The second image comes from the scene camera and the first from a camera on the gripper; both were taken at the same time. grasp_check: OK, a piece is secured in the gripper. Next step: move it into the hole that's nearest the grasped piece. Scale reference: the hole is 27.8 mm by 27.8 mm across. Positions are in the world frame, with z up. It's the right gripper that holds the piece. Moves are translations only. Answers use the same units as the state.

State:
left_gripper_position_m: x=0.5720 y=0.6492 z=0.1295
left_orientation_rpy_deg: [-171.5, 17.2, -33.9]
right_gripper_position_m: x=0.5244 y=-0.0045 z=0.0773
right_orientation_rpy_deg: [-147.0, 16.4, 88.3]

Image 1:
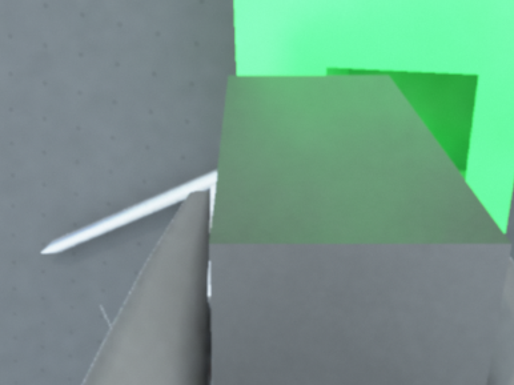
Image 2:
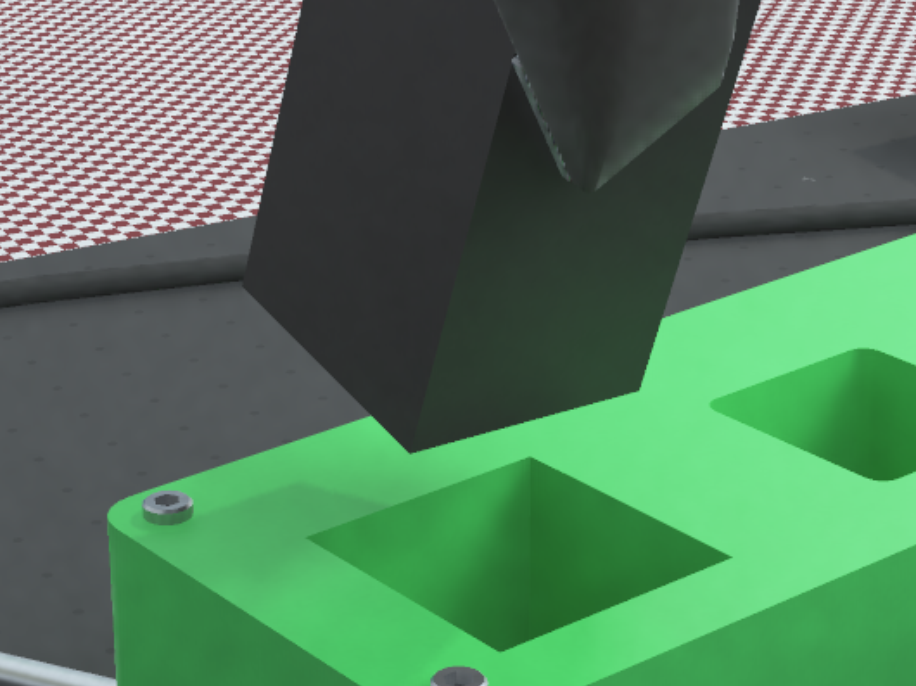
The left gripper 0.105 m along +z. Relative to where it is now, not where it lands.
x=0.0000 y=0.0000 z=0.1050
